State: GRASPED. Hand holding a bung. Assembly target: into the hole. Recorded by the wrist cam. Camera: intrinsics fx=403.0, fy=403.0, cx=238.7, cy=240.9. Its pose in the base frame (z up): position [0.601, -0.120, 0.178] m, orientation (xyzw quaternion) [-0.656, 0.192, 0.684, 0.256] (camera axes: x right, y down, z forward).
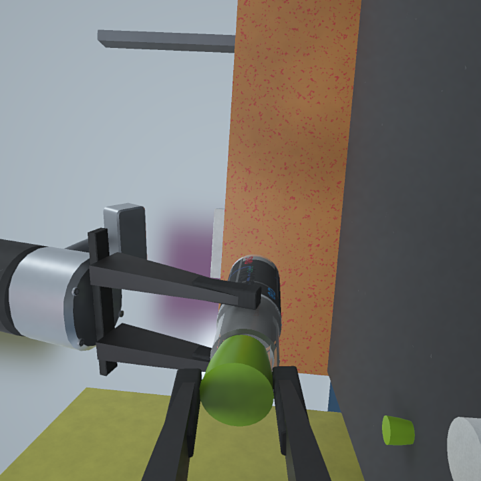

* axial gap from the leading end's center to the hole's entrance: 13 mm
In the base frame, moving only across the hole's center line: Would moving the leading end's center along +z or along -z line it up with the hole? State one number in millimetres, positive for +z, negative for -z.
-1
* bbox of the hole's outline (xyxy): [215, 333, 274, 384]
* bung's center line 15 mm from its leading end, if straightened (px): (240, 377)
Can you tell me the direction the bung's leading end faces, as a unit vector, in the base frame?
[-0.58, 0.81, -0.02]
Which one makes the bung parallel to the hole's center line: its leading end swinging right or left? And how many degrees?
1° left
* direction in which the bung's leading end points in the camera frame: [0.10, -0.29, 0.95]
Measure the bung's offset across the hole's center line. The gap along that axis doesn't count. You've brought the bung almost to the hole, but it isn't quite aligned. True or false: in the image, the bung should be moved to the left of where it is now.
False
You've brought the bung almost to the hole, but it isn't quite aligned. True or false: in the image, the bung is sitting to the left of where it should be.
True
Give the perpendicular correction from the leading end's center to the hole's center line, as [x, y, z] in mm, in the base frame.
[-7.5, -5.5, -0.7]
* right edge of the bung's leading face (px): (268, 361)
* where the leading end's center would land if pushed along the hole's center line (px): (244, 343)
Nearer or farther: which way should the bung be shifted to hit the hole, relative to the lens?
Farther
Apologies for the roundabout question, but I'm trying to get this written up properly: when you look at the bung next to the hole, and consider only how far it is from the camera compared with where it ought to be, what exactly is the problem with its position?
It's too close to the camera
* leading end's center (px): (242, 357)
